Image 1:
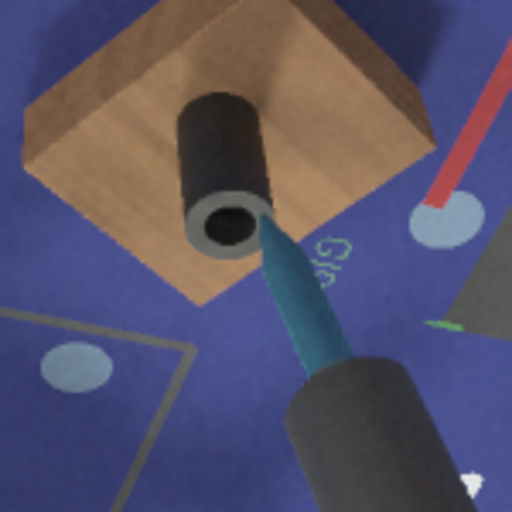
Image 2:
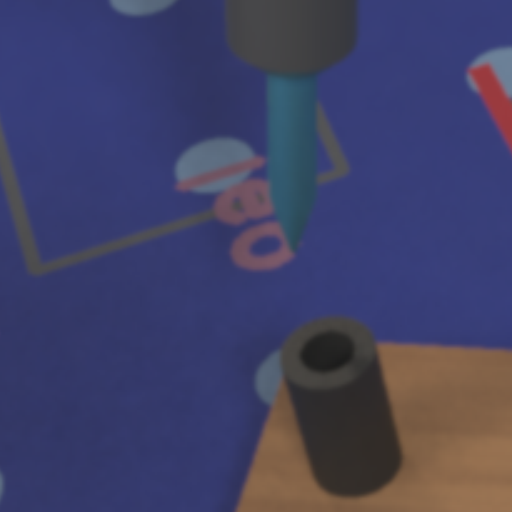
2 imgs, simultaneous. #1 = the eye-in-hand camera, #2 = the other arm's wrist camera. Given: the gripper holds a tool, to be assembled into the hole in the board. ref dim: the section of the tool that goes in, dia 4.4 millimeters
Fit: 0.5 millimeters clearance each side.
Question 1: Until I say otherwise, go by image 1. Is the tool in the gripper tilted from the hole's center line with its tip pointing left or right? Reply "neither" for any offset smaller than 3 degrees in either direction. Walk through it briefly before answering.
Tip at [262, 216]
30 mm back along its center line: [370, 452]
If it were straight, that would be at [297, 457]
The difference has a component of 73.6 px right
At about 12.28 px/mm, that's 73.6 / 12.28 = 6.0 mm
Its tail end leans asin(6.0 / 30) = 12° that way, so its tip points left
So: Left

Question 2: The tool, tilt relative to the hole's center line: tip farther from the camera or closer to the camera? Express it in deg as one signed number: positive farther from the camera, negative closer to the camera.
-3

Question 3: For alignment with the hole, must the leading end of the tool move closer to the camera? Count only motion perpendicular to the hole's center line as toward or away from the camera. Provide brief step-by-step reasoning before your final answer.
Image 1: tip at [262, 216], hole at [230, 226]
Image 2: tip at [293, 250], hole at [327, 351]
Let g be the gap along the axis, d the offset away from image 1's camera, and s the offset to the right in image 1
s ≈ 3.3 mm
In image 1 it looks -0.6 mm out along the axis: 0.66 g + 0.75 d - 0.01 s = -0.6
In image 2 it looks 10.2 mm out along the axis: 0.69 g - 0.62 d + 0.38 s = 10.2
Solving: g = 6.9 mm, d = -6.8 mm
So: No

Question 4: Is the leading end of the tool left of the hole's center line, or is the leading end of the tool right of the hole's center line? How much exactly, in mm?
Right, 3.3 mm
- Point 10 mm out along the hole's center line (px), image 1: [238, 293]
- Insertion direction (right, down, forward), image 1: [-0.06, -0.66, 0.75]
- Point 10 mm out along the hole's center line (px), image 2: [308, 280]
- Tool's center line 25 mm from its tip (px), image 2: [292, 32]
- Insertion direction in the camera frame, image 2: [0.06, 0.70, 0.71]
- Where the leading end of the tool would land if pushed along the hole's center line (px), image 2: [306, 300]
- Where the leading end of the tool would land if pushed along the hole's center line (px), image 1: [255, 170]

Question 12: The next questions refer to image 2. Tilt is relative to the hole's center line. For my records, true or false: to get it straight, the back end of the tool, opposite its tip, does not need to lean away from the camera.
True

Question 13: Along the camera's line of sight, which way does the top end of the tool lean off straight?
Away from the camera
